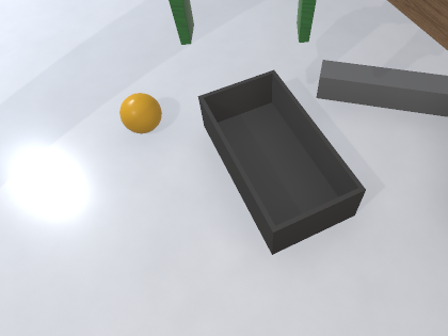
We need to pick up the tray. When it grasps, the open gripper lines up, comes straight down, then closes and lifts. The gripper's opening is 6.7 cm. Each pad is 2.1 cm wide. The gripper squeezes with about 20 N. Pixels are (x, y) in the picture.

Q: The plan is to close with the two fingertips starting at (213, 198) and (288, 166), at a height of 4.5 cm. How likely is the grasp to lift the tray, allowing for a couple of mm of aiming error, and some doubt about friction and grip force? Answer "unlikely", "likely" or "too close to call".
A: too close to call
